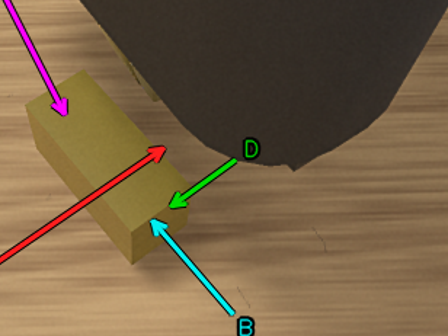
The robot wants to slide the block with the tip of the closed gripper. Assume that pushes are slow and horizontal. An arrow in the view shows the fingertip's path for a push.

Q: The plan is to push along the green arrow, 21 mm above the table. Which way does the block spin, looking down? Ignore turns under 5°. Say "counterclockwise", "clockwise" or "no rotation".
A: clockwise
